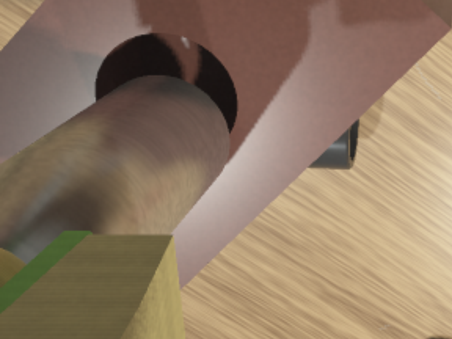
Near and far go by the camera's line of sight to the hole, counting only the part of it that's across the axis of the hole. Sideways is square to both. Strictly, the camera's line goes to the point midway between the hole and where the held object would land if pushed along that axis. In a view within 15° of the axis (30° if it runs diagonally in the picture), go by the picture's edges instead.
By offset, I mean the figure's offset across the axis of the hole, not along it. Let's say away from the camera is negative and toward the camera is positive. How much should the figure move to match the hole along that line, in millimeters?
+3 mm
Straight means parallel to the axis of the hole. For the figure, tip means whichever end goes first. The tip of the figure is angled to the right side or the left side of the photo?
It is angled to the right side.
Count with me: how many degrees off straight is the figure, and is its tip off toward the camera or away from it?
2 degrees, away from the camera.
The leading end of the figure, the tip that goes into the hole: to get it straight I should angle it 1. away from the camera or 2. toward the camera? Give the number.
2
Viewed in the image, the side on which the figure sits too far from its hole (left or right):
Right
